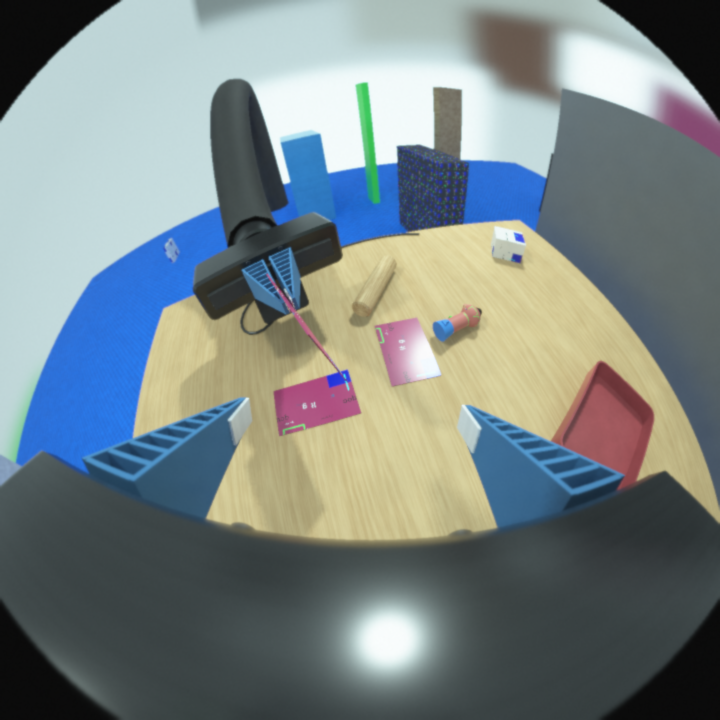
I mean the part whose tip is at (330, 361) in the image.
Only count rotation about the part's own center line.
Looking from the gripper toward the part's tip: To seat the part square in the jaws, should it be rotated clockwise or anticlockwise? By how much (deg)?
12° anticlockwise
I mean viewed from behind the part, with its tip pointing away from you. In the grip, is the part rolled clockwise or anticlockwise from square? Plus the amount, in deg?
12° clockwise
